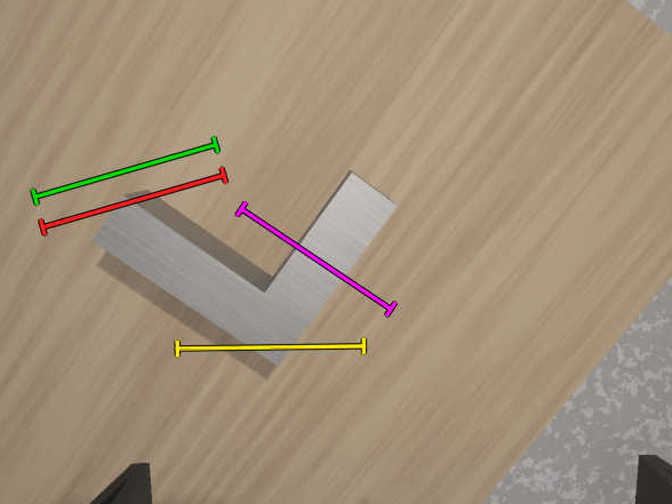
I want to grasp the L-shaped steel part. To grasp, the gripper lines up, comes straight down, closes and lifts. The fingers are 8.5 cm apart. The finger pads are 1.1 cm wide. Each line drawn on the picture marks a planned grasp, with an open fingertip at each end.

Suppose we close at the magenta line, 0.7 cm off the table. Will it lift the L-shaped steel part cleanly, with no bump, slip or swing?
Yes
